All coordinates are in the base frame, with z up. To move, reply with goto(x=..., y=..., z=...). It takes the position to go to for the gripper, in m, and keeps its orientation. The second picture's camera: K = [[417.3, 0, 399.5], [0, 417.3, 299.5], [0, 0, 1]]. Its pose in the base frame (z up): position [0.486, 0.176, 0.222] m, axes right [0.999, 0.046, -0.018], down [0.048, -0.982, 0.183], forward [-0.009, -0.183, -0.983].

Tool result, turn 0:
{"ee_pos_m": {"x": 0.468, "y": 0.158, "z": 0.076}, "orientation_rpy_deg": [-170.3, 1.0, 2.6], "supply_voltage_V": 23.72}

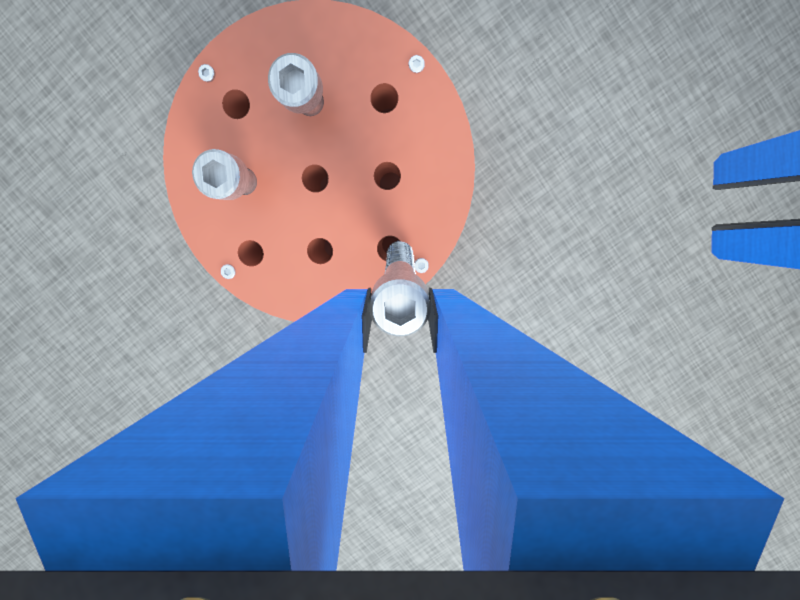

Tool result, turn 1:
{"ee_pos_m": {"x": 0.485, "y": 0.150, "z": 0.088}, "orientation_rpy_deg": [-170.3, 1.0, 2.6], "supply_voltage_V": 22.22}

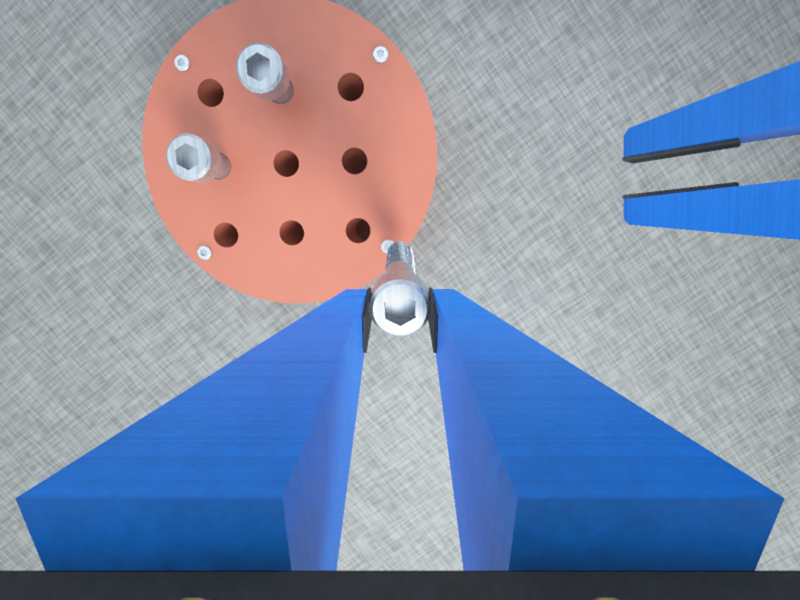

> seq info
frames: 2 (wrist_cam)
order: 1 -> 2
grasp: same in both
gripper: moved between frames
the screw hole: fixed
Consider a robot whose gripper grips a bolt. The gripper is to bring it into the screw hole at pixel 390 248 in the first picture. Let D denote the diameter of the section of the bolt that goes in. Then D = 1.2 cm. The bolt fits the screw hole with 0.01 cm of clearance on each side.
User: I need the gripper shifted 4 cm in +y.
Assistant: goto(x=0.485, y=0.190, z=0.088)
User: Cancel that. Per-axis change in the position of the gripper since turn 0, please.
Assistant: {"x": 0.017, "y": -0.008, "z": 0.012}
